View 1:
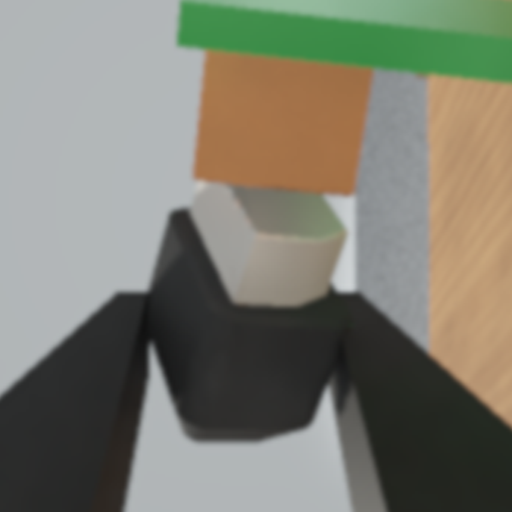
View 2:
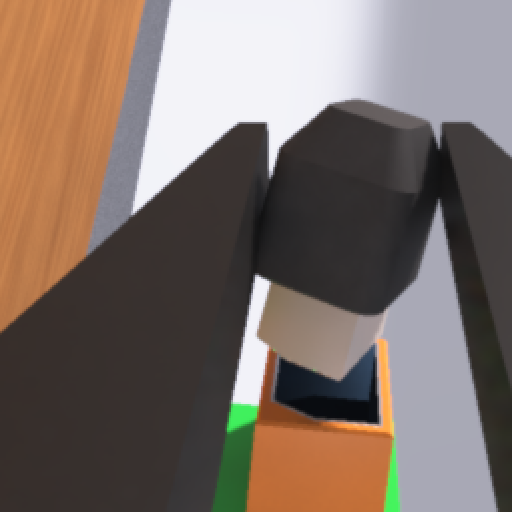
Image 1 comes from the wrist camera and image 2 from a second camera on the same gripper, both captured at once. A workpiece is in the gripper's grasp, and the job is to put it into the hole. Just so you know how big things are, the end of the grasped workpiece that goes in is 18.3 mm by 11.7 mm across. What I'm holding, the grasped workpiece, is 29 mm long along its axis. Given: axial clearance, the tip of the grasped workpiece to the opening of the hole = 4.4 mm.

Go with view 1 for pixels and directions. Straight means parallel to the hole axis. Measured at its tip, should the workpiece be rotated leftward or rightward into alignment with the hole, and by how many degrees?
Leftward, 10°

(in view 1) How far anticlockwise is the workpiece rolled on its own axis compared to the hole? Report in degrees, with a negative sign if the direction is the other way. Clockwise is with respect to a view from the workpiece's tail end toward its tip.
-19

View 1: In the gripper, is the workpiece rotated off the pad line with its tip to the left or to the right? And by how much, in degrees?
15° right

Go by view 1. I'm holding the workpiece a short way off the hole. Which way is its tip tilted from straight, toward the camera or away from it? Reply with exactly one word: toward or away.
toward

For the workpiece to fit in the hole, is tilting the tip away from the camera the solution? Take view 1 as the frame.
Yes
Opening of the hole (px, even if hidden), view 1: (269, 155)
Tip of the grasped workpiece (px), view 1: (280, 194)
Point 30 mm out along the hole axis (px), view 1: (238, 401)
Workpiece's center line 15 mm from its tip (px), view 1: (242, 307)
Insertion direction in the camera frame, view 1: [0.11, -0.93, -0.34]
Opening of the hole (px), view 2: (327, 376)
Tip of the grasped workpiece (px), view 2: (317, 339)
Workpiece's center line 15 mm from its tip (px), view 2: (350, 223)
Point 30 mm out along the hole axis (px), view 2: (354, 142)
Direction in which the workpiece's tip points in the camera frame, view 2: [-0.27, 0.96, 0.07]
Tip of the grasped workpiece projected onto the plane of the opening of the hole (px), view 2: (314, 372)
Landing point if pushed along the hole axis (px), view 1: (285, 155)
